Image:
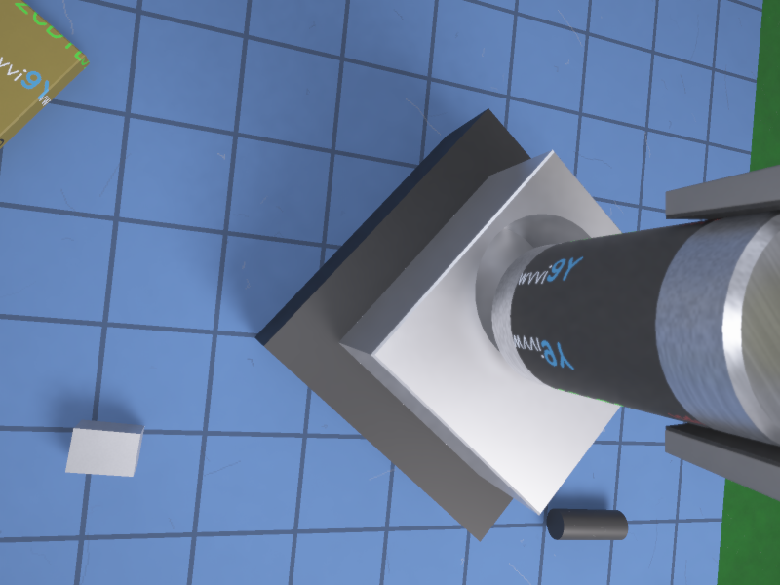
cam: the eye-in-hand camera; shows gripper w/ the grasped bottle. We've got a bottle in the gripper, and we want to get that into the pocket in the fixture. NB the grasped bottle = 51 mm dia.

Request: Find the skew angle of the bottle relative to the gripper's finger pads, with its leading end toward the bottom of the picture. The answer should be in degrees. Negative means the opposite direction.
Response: 2

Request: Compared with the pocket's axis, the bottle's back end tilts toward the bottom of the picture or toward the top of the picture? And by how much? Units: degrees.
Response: 1° up

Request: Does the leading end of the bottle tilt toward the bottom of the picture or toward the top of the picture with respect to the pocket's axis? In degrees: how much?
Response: 1° down

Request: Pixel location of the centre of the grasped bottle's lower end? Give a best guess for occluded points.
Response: (551, 315)

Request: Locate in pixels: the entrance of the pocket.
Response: (545, 291)

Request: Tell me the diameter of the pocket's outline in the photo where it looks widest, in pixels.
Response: 155

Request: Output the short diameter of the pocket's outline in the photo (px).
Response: 134

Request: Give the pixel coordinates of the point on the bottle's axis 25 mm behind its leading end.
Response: (597, 317)

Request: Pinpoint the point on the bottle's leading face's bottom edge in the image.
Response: (550, 380)

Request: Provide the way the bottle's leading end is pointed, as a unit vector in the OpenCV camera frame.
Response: [-0.32, 0.00, 0.95]

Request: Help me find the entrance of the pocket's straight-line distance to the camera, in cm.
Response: 21.6 cm

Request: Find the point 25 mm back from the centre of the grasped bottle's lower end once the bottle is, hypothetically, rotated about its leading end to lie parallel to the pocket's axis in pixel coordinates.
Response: (596, 318)

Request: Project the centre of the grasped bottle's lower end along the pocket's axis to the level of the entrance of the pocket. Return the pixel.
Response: (547, 315)

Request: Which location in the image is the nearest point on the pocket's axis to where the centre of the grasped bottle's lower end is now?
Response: (549, 291)
